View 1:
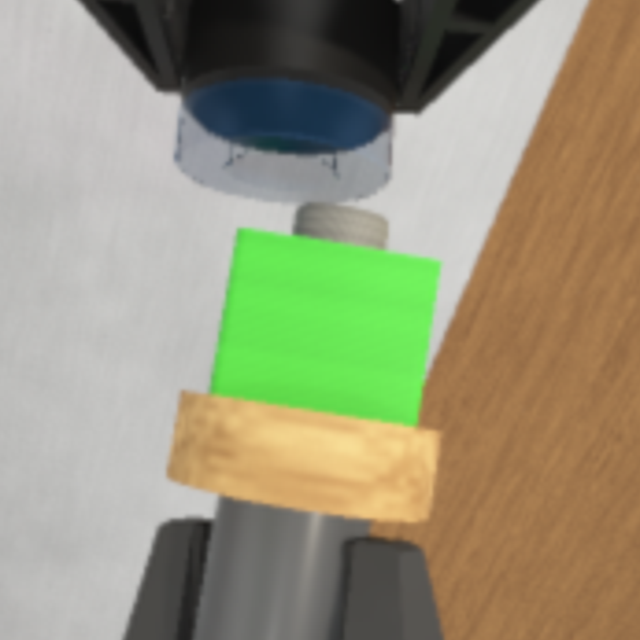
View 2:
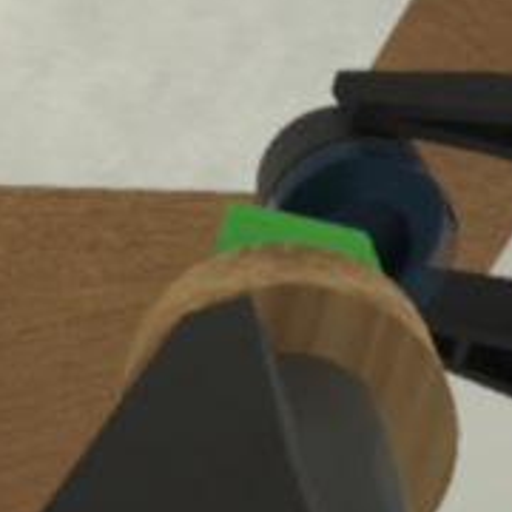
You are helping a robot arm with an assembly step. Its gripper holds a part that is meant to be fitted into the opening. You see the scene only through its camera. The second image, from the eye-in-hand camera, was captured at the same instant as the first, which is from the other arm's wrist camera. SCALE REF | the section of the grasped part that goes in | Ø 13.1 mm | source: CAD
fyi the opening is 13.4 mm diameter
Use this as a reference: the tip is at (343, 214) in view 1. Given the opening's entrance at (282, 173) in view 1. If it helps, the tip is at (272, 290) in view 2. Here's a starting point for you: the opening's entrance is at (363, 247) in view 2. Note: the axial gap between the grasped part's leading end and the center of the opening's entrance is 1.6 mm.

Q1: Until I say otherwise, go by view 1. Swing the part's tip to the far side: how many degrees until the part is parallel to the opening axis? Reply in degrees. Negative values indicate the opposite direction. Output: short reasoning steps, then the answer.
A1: If it were straight, the part would be seen about 74° from end-on
It's seen about 78° from end-on
Its rear end leans 78 - 74 = 4° to the far side, so its tip points to the near side
So: 4
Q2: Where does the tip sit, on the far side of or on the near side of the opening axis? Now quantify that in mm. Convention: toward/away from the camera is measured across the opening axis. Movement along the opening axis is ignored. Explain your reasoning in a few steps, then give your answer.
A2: View 1: tip at (343, 214), opening at (282, 173)
View 2: tip at (272, 290), opening at (363, 247)
Let g be the gap along the axis, d the offset away from view 1's camera, and s the offset to the right in view 1
s ≈ 8.4 mm
In view 1 it looks 4.9 mm out along the axis: 0.95 g + 0.31 d - 0.01 s = 4.9
In view 2 it looks -14.0 mm across the axis (right is positive): -0.82 d - 0.57 s = -14.0
Solving: g = 1.6 mm, d = 11.2 mm
So: 11.2 mm to the far side
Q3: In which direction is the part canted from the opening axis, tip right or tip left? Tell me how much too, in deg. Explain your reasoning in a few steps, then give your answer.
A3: Tip at (343, 214)
50 mm back along its center line: (283, 578)
If it were straight, that would be at (315, 585)
The difference has a component of 31.8 px left
At about 7.61 px/mm, that's 31.8 / 7.61 = 4.2 mm
Its rear end leans asin(4.2 / 50) = 5° that way, so its tip points right
So: 5° right
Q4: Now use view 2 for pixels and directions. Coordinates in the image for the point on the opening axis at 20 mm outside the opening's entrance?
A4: (392, 322)
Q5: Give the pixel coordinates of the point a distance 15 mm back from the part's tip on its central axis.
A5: (277, 339)
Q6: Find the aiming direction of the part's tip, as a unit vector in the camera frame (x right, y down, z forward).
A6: [-0.05, -0.24, 0.97]
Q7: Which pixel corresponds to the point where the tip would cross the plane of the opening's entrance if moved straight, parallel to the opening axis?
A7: (271, 285)
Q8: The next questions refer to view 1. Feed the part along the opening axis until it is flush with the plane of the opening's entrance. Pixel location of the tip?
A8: (343, 204)
